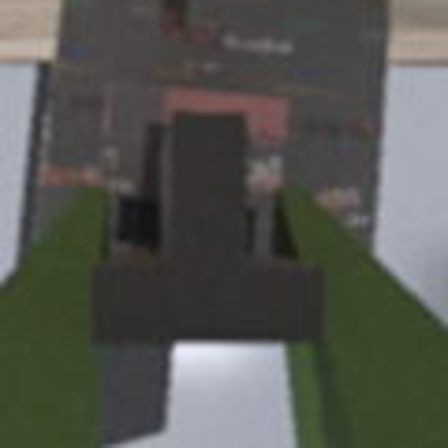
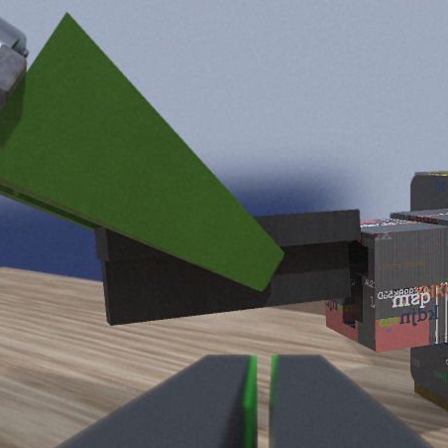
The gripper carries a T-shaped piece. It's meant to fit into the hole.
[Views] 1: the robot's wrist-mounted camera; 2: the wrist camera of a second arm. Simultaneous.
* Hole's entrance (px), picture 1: (190, 179)
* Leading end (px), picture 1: (184, 230)
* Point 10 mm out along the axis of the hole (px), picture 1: (193, 176)
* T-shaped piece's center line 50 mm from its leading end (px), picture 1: (196, 229)
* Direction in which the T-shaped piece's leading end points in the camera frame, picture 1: [0.00, 0.09, 1.00]
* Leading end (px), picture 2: (342, 253)
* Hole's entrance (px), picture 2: (348, 284)
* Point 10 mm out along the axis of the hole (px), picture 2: (321, 287)
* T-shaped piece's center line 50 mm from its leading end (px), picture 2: (199, 267)
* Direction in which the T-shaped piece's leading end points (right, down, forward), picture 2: [0.93, -0.10, 0.36]
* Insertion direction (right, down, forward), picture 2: [0.93, -0.10, 0.36]
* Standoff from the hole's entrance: 2 mm
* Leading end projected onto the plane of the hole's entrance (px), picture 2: (348, 253)
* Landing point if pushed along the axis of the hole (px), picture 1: (184, 230)
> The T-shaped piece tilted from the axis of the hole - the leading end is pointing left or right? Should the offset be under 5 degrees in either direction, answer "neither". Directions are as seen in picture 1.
neither
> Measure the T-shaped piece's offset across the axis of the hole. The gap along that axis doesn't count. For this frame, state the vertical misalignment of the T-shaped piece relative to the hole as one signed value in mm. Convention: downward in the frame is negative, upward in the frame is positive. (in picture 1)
-11 mm
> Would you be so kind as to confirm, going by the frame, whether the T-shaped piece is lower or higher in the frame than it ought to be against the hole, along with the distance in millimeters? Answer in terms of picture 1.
Lower, 11 mm
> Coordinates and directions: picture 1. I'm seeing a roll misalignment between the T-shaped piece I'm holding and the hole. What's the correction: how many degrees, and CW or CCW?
6° CW
